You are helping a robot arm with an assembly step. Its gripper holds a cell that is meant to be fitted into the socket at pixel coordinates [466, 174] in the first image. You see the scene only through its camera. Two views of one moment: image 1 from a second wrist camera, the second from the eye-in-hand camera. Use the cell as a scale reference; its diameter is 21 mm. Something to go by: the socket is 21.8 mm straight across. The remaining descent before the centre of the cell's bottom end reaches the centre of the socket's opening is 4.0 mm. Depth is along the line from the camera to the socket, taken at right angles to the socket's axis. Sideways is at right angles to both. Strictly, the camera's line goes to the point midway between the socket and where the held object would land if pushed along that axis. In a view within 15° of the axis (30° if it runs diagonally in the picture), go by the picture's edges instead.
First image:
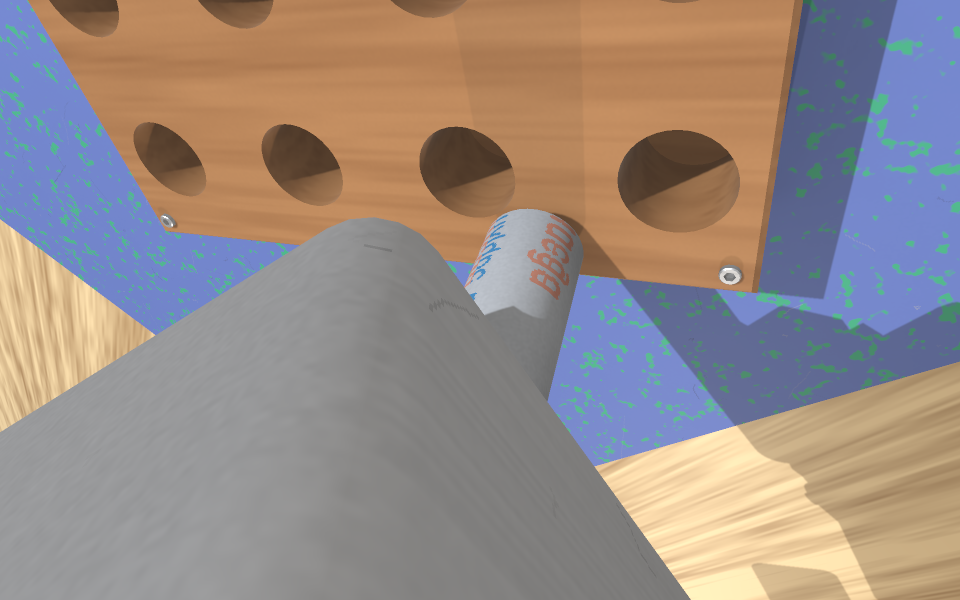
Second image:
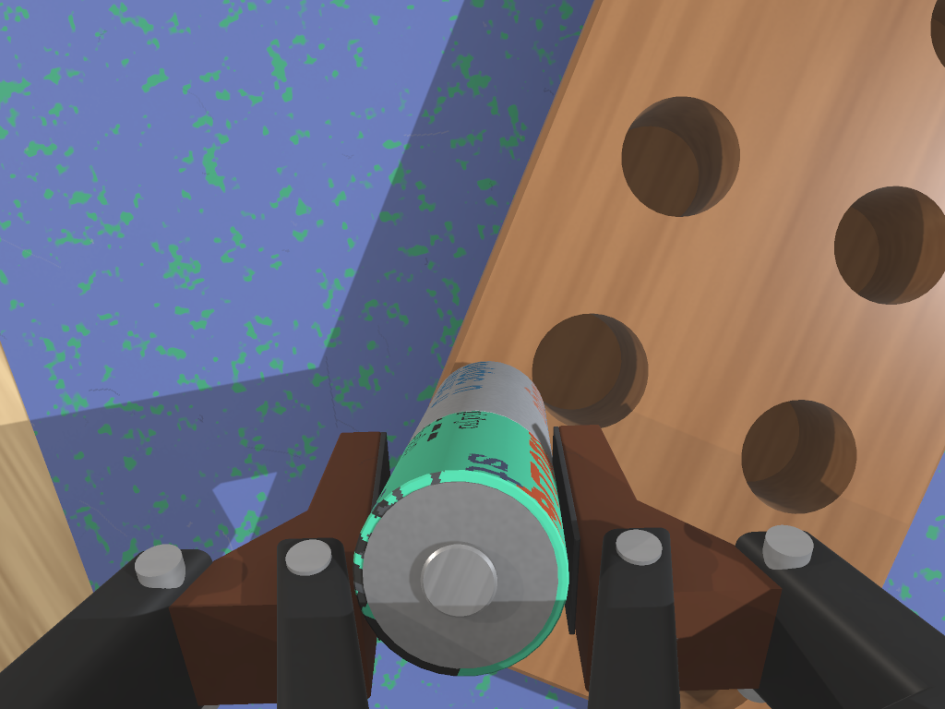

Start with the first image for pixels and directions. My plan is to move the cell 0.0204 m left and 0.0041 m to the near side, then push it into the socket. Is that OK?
No. Tilt the cell's rear end 5° left, pivoting on its tip. Then make that move, and guide it straight in.
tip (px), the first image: (534, 248)
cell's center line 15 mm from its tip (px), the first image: (518, 296)
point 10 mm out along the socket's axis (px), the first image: (447, 200)
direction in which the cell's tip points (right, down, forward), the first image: [0.27, -0.69, 0.67]
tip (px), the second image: (488, 417)
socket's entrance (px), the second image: (590, 371)
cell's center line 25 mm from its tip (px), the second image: (481, 453)
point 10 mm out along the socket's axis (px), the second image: (599, 377)
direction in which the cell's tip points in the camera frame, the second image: [0.07, -0.14, 0.99]
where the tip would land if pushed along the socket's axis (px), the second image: (487, 414)
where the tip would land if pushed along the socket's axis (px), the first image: (540, 237)
